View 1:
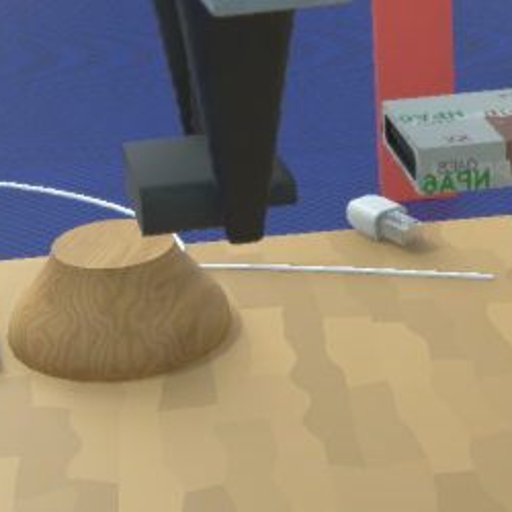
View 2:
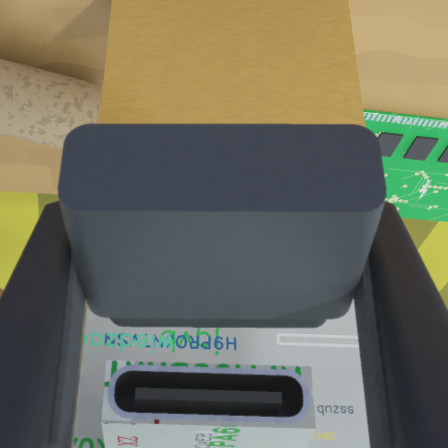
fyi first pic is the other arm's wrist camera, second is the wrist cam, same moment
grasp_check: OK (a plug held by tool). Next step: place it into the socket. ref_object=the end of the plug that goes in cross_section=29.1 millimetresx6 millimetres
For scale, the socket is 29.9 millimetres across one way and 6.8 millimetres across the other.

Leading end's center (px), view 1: (282, 170)
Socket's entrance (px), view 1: (399, 146)
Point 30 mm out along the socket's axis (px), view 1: (262, 159)
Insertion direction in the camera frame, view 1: [0.99, -0.09, 0.08]
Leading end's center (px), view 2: (217, 307)
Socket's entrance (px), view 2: (209, 393)
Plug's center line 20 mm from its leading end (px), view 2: (219, 230)
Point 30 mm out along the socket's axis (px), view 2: (224, 312)
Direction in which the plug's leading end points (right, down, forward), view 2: [0.02, 0.57, 0.82]
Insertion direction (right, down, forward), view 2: [-0.05, 0.57, 0.82]
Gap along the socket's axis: 26.0 mm
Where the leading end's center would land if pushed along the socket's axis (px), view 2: (205, 377)
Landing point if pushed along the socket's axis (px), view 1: (400, 158)
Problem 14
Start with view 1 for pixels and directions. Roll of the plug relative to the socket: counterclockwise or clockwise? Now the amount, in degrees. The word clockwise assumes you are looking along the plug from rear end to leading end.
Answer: 0°
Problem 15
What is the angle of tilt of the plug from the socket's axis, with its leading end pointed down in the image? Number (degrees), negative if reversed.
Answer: -1
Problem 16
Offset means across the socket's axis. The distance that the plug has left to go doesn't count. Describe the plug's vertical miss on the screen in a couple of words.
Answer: Too far down
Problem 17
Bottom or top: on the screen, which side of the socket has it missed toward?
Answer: bottom
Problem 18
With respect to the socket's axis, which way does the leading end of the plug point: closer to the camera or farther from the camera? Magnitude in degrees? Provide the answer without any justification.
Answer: 3° farther
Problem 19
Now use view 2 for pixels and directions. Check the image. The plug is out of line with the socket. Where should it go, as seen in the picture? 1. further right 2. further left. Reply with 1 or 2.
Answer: 1
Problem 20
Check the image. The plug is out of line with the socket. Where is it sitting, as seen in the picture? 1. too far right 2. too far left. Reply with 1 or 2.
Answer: 2
